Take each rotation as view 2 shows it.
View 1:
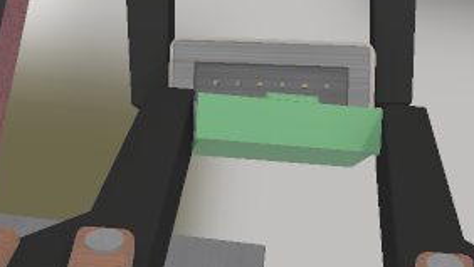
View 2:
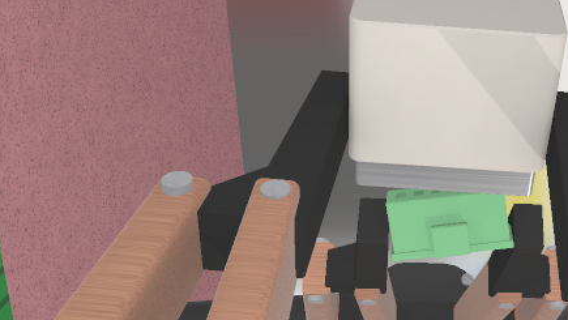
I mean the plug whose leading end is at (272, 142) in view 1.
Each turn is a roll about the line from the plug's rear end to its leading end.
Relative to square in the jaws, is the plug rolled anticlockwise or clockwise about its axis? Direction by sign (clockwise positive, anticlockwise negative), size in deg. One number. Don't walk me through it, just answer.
+2
